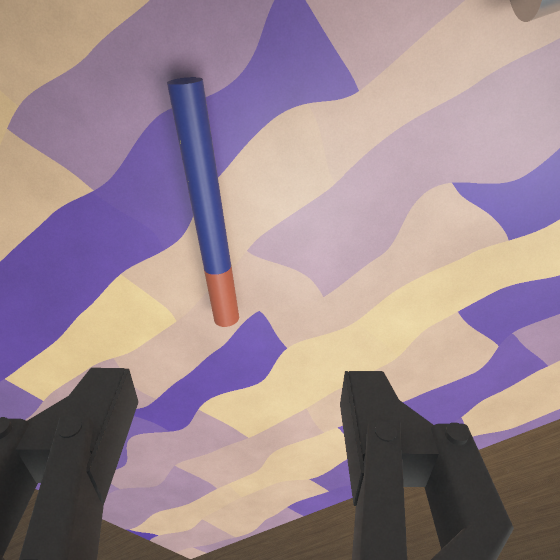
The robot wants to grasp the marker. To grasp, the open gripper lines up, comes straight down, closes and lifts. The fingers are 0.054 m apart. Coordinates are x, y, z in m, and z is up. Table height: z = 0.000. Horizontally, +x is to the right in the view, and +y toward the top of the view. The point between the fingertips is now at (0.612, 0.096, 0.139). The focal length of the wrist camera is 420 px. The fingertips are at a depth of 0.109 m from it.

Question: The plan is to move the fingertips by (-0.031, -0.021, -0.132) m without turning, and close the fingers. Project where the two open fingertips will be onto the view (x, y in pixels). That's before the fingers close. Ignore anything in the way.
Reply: (154, 219) and (254, 221)

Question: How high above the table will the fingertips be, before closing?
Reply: 0.008 m

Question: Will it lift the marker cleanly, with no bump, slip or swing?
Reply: Yes

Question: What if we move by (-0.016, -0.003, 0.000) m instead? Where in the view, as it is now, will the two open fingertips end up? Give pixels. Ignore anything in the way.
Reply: (78, 394) and (282, 396)

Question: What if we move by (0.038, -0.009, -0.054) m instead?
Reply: (280, 287) and (423, 289)
